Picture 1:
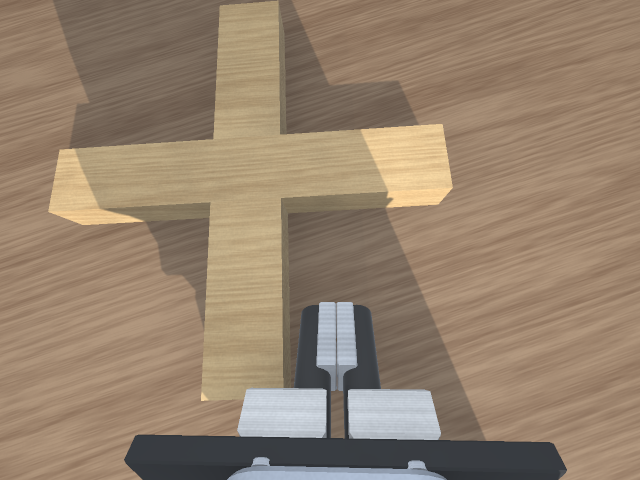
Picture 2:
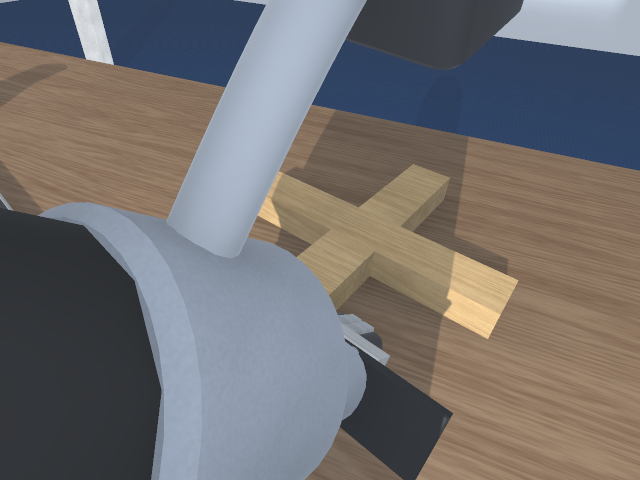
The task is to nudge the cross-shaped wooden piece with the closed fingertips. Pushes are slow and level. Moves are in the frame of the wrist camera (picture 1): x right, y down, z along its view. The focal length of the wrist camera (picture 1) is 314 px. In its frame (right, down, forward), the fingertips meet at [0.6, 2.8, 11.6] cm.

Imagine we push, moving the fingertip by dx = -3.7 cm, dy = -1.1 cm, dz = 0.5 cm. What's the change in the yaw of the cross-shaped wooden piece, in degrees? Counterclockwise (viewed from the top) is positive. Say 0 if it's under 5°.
-19
